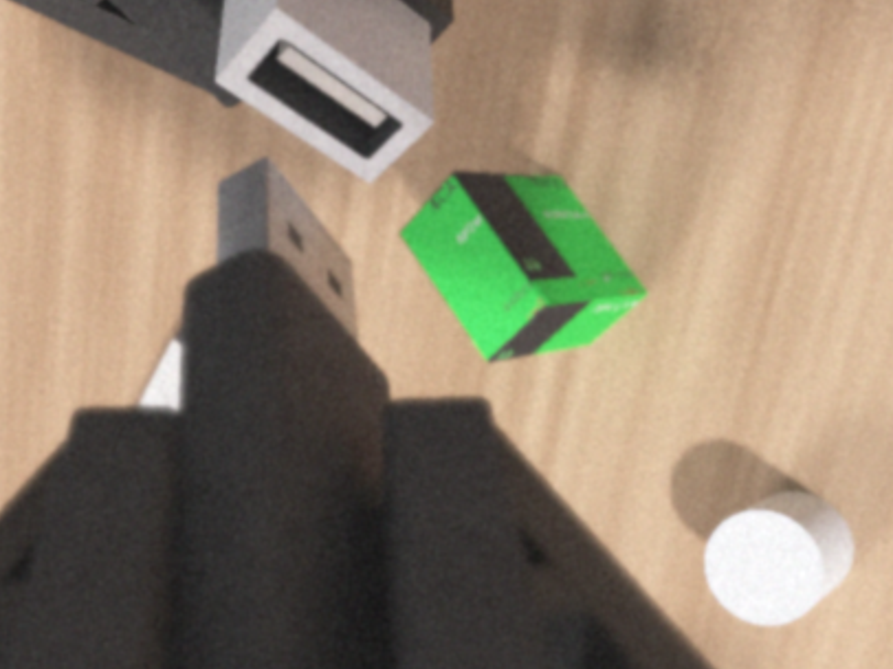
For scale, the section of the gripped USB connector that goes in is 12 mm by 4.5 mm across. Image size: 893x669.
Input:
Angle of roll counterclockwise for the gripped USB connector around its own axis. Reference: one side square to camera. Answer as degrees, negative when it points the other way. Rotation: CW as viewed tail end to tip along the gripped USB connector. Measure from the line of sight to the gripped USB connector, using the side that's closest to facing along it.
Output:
+32
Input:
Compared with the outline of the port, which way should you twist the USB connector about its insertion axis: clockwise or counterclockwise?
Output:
Twist it counterclockwise.
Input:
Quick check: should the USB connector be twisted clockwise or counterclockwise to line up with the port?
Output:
counterclockwise
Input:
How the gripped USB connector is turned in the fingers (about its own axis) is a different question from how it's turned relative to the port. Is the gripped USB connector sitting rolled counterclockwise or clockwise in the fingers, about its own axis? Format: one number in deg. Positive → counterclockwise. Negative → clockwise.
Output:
+31
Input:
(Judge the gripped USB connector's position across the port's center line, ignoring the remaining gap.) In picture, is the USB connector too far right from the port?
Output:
No
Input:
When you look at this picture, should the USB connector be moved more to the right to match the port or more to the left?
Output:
right
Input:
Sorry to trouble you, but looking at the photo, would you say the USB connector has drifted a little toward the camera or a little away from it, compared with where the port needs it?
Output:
away
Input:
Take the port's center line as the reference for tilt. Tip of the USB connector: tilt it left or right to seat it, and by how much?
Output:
Right by 4°
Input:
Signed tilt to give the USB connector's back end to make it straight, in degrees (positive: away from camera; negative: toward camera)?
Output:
+2°
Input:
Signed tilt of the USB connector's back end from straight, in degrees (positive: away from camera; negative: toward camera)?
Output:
-2°
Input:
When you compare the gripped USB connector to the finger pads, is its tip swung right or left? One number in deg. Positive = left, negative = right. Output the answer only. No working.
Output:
+1
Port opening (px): [326, 102]
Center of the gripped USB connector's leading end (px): [287, 222]
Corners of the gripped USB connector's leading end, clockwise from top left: [215, 181], [266, 152], [353, 260], [305, 284]
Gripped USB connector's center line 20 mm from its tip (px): [294, 426]
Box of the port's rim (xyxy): [244, 35, 405, 161]
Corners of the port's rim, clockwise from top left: [280, 35], [405, 124], [367, 161], [244, 78]
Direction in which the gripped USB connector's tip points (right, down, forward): [-0.06, -0.81, 0.58]
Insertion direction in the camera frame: [0.01, -0.83, 0.55]
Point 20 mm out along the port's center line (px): [320, 289]
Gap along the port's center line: 9.8 mm
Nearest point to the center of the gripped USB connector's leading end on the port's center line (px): [323, 188]
